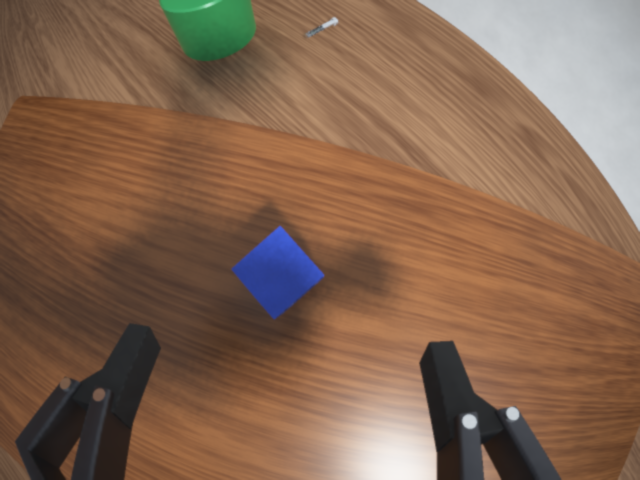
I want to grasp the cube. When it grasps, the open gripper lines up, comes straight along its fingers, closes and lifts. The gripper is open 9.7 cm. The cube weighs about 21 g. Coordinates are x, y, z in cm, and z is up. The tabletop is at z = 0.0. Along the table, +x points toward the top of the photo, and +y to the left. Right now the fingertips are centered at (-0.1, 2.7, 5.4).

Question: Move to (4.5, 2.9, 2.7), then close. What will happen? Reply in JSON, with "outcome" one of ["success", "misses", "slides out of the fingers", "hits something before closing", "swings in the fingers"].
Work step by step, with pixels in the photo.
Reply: Open fingertips: (184, 231) and (397, 239)
Their height above the table: 2.7 cm
Way in: clear.
The fingers overlap it by 0.9 cm from their tips.
They meet a corner or a slope.
That's too steep for friction to hold.
Answer: {"outcome": "slides out of the fingers"}

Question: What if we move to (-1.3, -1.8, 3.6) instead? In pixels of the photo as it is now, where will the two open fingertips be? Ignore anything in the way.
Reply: (279, 368) and (500, 362)

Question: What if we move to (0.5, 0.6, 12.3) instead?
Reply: (68, 364) and (631, 361)

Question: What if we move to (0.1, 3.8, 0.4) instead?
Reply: (182, 321) and (368, 333)

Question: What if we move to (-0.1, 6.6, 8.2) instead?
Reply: (32, 330) and (310, 379)

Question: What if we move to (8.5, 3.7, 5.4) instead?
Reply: (153, 127) and (386, 126)

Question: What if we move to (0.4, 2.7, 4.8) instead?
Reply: (163, 323) and (418, 337)

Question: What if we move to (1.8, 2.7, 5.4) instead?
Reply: (156, 288) and (423, 301)
